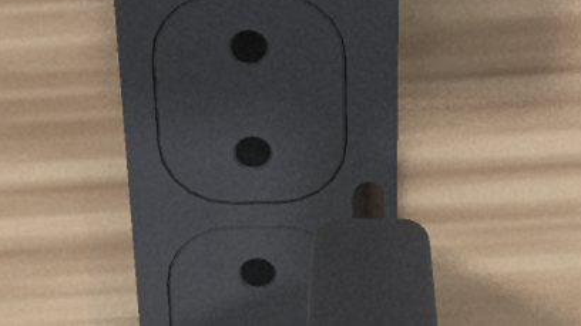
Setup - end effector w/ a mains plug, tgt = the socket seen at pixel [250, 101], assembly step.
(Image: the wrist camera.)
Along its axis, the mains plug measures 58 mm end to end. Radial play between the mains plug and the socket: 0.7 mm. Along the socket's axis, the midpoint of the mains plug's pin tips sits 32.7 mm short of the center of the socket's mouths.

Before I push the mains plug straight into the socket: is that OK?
No. Shift the mains plug 0.0190 m left and 0.0047 m toward the camera. Then guide it straight in.
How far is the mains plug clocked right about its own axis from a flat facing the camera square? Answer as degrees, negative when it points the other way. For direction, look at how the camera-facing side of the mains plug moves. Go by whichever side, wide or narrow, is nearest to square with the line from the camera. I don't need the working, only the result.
1
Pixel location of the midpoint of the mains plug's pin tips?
(369, 252)
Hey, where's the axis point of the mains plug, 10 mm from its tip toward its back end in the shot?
(369, 297)
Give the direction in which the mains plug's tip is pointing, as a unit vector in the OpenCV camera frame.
[-0.01, -0.36, 0.93]
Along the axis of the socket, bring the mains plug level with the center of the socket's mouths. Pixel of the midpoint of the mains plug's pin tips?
(366, 134)
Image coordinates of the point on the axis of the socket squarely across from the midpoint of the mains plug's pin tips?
(233, 216)
